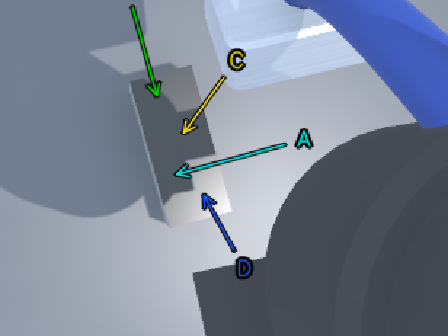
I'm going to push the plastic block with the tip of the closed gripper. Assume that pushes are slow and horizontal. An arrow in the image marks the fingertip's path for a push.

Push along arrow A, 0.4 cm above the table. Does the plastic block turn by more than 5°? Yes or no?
Yes
